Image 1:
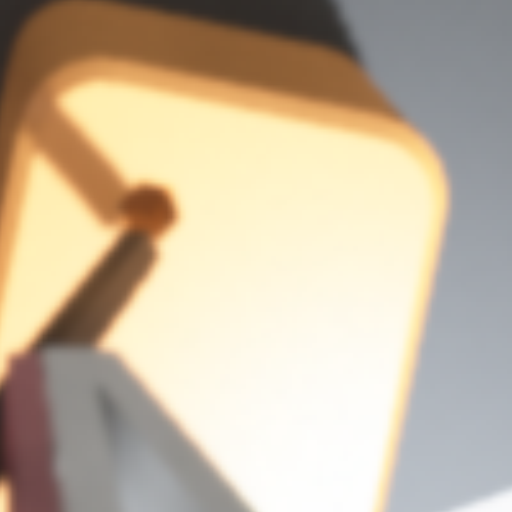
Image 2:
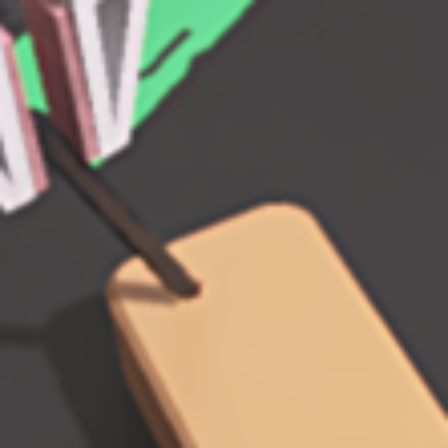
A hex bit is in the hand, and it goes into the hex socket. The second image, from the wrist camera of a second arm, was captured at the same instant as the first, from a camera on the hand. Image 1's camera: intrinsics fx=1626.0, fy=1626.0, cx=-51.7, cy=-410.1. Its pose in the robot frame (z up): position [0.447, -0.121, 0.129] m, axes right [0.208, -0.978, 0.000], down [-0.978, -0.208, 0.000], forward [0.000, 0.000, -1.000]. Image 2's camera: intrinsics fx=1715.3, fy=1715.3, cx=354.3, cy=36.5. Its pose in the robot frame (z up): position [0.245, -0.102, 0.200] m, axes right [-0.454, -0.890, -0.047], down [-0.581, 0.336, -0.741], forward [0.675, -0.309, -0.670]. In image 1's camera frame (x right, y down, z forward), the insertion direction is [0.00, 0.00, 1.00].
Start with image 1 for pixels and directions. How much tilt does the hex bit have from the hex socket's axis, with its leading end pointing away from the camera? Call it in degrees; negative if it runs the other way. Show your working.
Leading end at [136, 252]
10 mm back along its center line: [102, 297]
If it were straight, that would be at [153, 312]
The difference has a component of 24.9 px nearer to the camera
At about 14.64 px/mm, that's 24.9 / 14.64 = 1.7 mm
Its back end leans asin(1.7 / 10) = 10° that way, so its leading end points further from the camera
So: 10
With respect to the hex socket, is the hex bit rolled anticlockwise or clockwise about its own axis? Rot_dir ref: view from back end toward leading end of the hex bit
anticlockwise
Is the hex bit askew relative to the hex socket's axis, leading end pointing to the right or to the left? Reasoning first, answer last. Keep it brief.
Leading end at [136, 252]
10 mm back along its center line: [102, 297]
If it were straight, that would be at [153, 312]
The difference has a component of 45.4 px to the left
At about 14.64 px/mm, that's 45.4 / 14.64 = 3.1 mm
Its back end leans asin(3.1 / 10) = 18° that way, so its leading end points to the right
So: right
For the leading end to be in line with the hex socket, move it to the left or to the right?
right
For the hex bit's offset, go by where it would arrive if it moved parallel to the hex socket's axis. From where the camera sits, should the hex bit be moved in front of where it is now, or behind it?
in front
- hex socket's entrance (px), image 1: [149, 210]
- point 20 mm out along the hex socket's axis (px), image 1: [187, 330]
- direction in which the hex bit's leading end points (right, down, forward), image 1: [0.35, 0.07, 0.94]
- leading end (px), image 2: [185, 288]
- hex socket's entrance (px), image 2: [186, 288]
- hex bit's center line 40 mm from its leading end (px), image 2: [49, 141]
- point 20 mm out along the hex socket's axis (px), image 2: [170, 195]
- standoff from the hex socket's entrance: 2.9 mm
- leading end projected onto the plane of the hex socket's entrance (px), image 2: [187, 301]
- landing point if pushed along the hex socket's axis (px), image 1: [132, 236]
